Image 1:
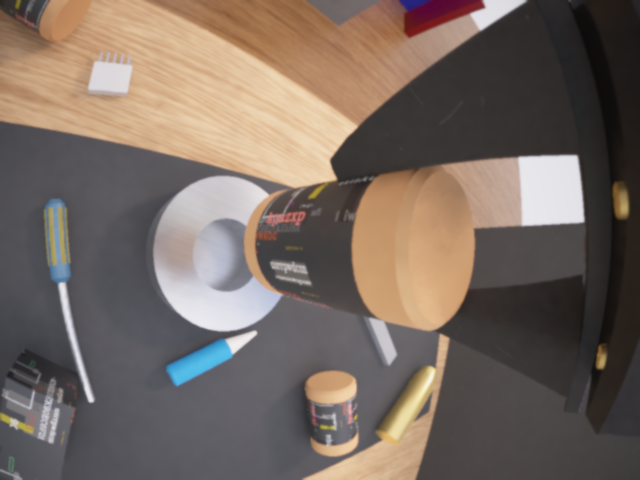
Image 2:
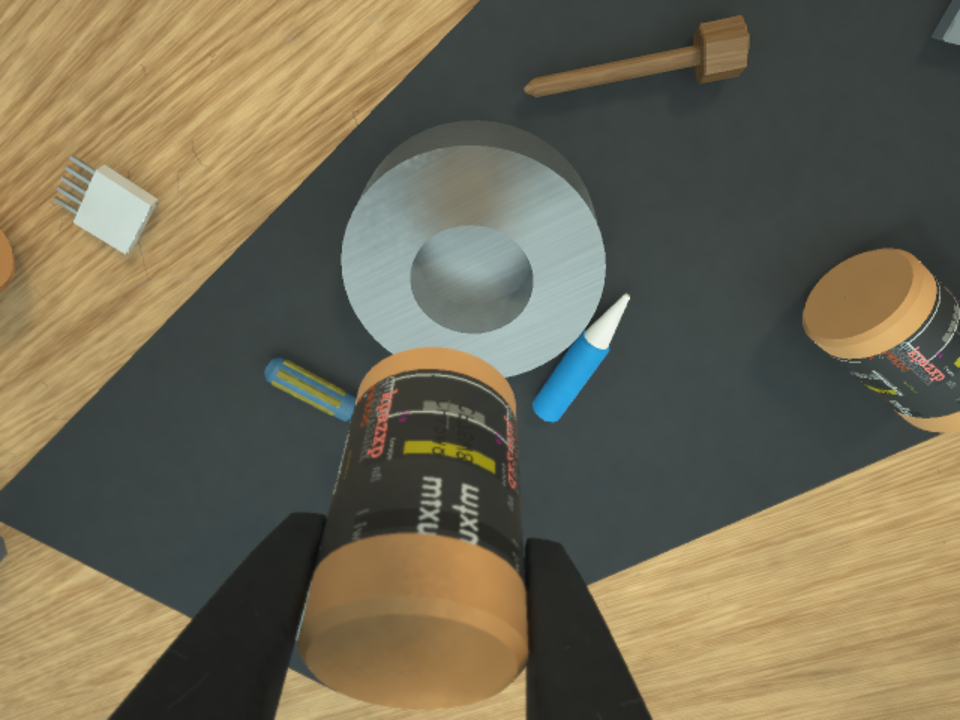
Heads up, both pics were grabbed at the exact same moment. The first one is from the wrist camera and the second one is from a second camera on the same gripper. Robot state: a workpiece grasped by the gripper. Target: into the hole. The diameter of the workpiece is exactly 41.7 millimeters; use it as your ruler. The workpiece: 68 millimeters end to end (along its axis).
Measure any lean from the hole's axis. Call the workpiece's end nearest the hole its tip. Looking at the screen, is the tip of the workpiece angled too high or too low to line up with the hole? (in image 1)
Too high
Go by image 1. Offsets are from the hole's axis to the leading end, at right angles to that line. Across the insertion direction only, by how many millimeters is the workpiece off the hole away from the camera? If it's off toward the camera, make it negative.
-3 mm
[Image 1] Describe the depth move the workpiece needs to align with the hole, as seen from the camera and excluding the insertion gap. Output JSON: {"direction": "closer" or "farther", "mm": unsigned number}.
{"direction": "farther", "mm": 3}
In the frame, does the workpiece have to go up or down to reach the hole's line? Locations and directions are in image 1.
It has to go down in the frame.
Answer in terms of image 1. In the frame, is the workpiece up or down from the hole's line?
It's up from the line in the frame.
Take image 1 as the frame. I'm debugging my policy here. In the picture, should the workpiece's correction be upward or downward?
Downward
